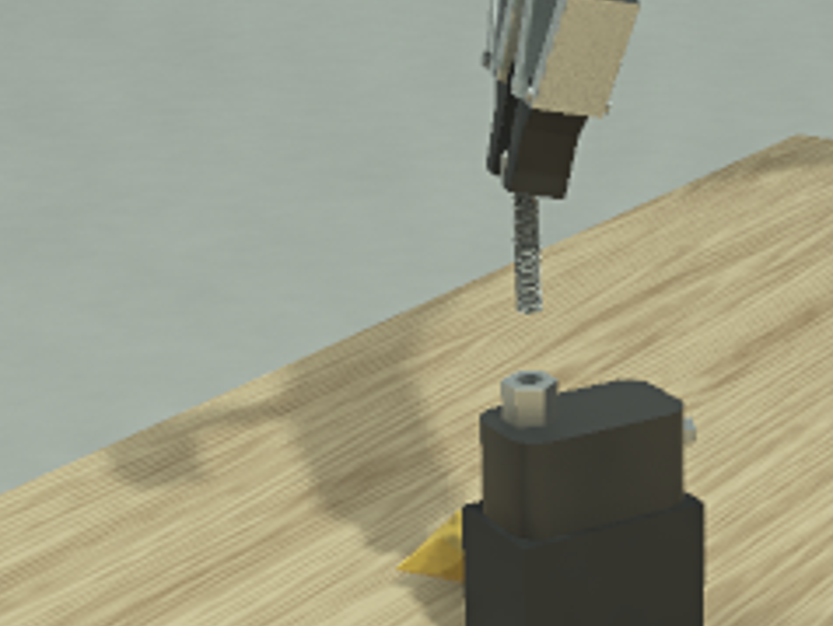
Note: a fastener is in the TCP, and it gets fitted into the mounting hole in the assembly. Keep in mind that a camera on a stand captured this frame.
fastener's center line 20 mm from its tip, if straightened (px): (527, 244)
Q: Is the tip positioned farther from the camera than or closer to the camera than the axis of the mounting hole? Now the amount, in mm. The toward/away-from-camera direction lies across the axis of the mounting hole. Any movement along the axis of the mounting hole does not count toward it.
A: Unclear from this view: somewhere between 2.0 mm farther and 14.0 mm farther. I'd look again from closer, or from another side.
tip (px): (529, 310)
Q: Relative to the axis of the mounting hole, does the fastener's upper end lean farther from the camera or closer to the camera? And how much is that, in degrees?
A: 2° farther
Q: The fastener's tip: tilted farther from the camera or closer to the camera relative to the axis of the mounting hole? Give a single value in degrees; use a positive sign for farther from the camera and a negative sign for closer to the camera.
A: -2
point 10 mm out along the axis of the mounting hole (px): (528, 347)
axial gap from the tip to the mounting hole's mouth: 20.0 mm
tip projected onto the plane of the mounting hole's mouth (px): (530, 375)
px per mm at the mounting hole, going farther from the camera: 1.2
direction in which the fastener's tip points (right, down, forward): [0.04, 0.92, 0.40]
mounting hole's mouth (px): (529, 379)
